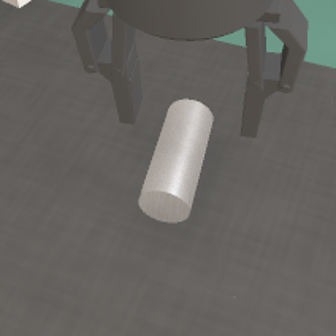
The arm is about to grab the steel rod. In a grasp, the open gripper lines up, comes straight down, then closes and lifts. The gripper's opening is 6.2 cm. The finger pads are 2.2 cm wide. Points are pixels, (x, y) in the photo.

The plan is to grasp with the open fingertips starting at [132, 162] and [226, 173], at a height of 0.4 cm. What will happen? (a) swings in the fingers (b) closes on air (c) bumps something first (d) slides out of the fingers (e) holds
e
